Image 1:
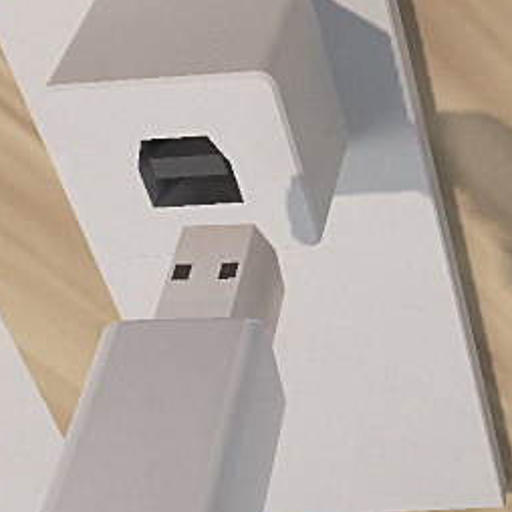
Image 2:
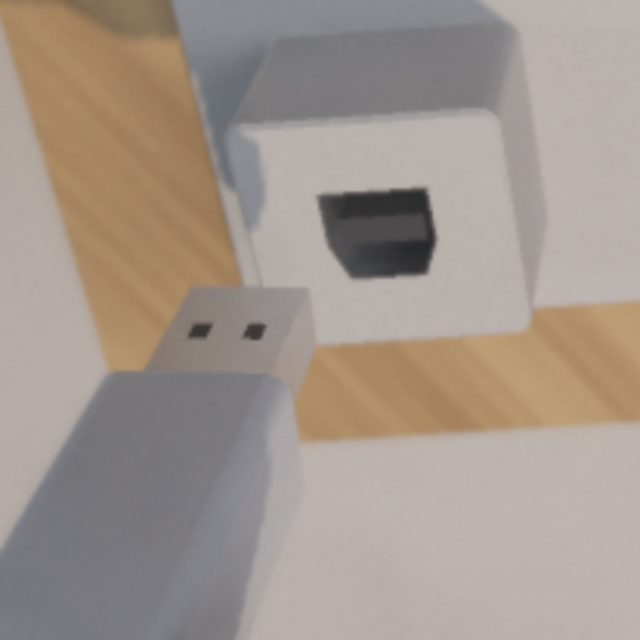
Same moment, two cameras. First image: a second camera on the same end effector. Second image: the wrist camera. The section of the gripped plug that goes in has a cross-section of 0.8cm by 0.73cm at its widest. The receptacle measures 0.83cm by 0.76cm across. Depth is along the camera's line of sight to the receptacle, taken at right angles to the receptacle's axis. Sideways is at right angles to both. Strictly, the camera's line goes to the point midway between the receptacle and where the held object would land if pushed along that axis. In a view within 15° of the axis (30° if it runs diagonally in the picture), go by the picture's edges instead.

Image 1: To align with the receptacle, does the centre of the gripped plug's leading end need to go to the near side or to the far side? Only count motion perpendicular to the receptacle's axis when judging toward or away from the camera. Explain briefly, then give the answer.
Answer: Image 1: leading end at [228, 256], receptacle at [186, 172]
Image 2: leading end at [258, 330], receptacle at [380, 234]
Let g be the gap along the axis, d the offset away from image 1's camera, and s the offset to the right in image 1
s ≈ 5.5 mm
In image 1 it looks 5.2 mm out along the axis: 0.66 g + 0.75 d - 0.02 s = 5.2
In image 2 it looks 8.7 mm out along the axis: 0.54 g - 0.84 d - 0.07 s = 8.7
Solving: g = 11.8 mm, d = -3.3 mm
So: far side
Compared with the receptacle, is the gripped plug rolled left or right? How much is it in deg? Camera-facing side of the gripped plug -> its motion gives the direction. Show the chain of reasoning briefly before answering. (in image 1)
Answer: Across its leading end, its midline runs from [178, 258] to [278, 255]
Matched to the receptacle, that would run from [179, 261] to [277, 252]
So it's rolled about 5° right
So: right, 5 degrees
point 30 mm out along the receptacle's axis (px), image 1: [83, 429]
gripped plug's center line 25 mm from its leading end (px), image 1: [160, 502]
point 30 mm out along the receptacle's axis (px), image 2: [294, 493]
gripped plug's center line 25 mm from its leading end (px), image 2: [138, 574]
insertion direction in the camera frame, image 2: [0.00, -0.50, 0.87]
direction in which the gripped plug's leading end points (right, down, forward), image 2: [0.04, -0.49, 0.87]
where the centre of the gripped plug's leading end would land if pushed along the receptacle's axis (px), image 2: [295, 240]
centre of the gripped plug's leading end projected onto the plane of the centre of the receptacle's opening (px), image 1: [258, 167]
